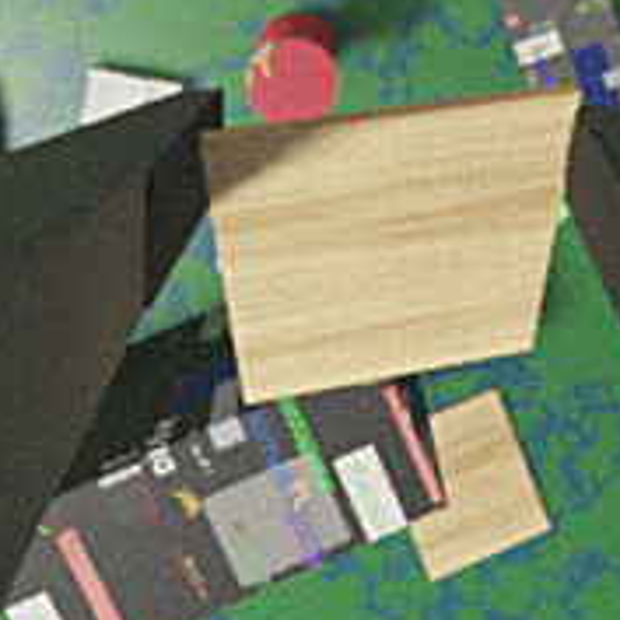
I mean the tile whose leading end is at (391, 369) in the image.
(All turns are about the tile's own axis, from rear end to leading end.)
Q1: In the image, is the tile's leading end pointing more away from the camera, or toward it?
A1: Away

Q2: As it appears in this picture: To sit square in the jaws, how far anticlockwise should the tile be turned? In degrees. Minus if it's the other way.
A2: -13
